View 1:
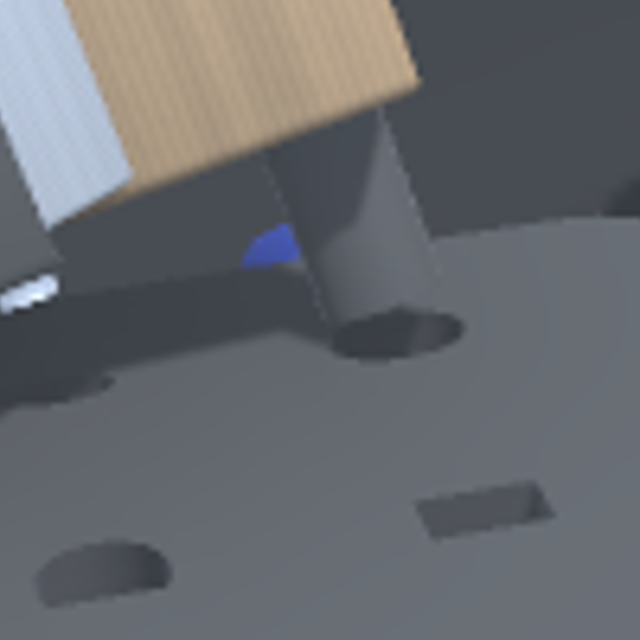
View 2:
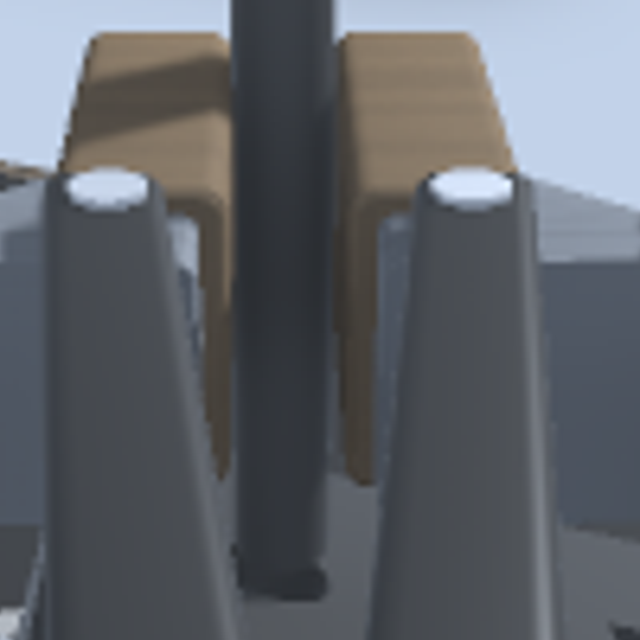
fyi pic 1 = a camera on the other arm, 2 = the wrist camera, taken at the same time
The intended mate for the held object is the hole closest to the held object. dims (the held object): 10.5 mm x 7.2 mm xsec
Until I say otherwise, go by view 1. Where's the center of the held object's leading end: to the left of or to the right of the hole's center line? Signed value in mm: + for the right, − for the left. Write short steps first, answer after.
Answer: Leading end at (384, 300), hole at (395, 335)
Gap along the axis ≈ 3.2 mm
Pushed straight in, it lands at (387, 334)
Its miss has a component of 8.1 px to the left
Scale that way ≈ 11.89 px/mm
Offset = 8.1 / 11.89 = 0.7 mm
So: -0.7
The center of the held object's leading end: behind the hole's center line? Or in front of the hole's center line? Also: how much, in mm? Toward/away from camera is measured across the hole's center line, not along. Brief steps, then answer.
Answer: View 1: leading end at (384, 300), hole at (395, 335)
View 2: leading end at (281, 535), hole at (275, 571)
Let g be the gap along the axis, d the offset away from view 1's camera, and s the offset to the right in view 1
s ≈ -0.7 mm
In view 1 it looks 3.0 mm out along the axis: 0.89 g + 0.45 d = 3.0
In view 2 it looks -0.4 mm across the axis (right is positive): -1.0 d + 0.05 s = -0.4
Solving: g = 3.2 mm, d = 0.4 mm
So: 0.4 mm behind
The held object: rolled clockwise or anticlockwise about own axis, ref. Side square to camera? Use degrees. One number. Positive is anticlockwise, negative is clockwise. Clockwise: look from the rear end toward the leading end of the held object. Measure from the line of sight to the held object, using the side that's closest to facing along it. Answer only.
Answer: 5
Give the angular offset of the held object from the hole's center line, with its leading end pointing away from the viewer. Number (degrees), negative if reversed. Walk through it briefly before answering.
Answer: If it were straight, the held object would be seen about 64° from end-on
It's seen about 77° from end-on
Its rear end leans 77 - 64 = 13° away from the viewer, so its leading end points toward the viewer
So: -13
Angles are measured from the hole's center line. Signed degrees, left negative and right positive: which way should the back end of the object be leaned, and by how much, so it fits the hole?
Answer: +15°
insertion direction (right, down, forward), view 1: [0.02, 0.85, 0.52]
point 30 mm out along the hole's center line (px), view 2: (383, 199)
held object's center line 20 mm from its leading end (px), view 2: (283, 298)
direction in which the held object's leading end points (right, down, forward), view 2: [0.00, 0.98, 0.21]
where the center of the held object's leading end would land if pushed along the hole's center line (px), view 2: (270, 573)
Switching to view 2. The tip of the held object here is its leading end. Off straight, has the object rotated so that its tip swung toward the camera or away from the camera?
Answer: Away from the camera
